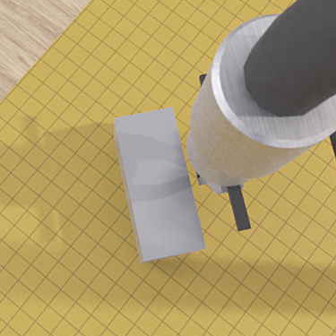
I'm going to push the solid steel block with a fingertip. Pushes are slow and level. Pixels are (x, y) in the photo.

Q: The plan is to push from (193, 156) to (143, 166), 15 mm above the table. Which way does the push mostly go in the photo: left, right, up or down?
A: left

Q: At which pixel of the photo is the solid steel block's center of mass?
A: (155, 188)

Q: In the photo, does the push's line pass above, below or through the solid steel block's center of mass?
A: Above it

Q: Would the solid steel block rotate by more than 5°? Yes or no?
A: Yes
